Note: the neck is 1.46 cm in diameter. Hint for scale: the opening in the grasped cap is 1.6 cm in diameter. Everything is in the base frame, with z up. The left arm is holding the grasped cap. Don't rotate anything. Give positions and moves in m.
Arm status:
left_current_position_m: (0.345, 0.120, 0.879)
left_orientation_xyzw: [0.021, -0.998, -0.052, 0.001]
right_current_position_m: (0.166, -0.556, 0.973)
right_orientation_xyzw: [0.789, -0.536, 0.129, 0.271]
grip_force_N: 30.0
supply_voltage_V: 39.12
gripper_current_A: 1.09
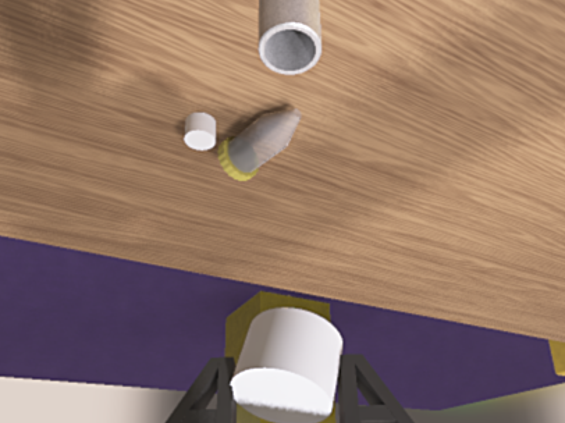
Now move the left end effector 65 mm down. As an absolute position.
(0.345, 0.120, 0.814)

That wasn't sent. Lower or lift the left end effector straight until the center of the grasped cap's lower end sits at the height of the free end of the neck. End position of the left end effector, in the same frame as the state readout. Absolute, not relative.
(0.345, 0.120, 0.813)
